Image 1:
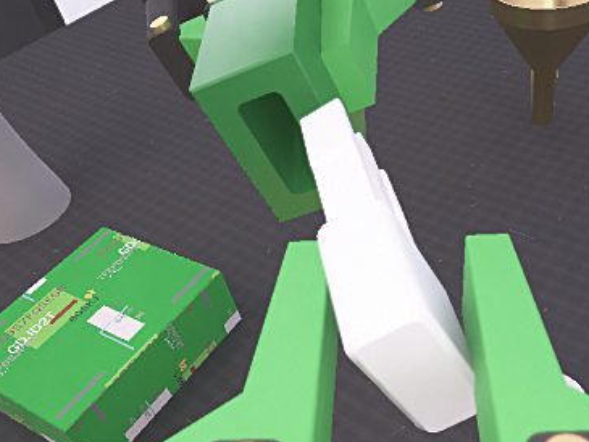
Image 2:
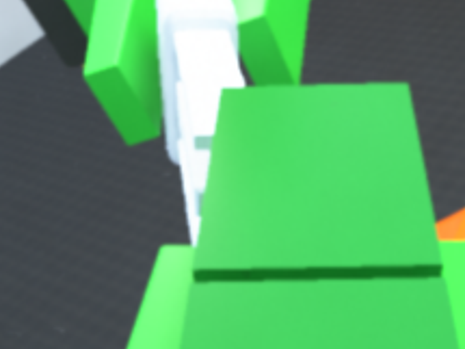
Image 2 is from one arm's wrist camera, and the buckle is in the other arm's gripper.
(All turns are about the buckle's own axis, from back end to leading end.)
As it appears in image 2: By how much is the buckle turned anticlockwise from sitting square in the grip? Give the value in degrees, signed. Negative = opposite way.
-24.1
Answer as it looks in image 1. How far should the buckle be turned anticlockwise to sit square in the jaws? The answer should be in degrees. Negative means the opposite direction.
-24.1
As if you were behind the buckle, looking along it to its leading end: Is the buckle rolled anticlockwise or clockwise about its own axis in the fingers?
anticlockwise
